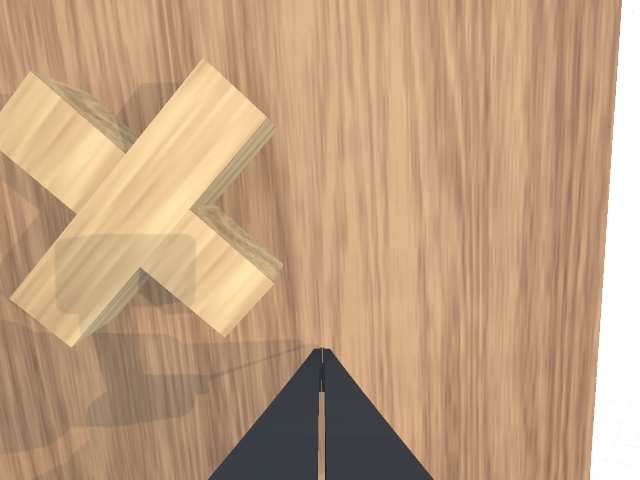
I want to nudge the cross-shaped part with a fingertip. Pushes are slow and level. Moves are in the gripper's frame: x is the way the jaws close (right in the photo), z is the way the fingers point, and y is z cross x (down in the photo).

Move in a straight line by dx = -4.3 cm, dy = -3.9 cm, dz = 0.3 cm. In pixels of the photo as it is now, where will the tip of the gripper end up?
[221, 264]

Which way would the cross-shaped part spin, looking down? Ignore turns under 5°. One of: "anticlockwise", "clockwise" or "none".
none

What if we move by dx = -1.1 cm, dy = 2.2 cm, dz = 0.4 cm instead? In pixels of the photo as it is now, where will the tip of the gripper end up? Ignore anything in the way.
[298, 389]

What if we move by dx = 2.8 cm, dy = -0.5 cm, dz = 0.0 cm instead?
[385, 342]
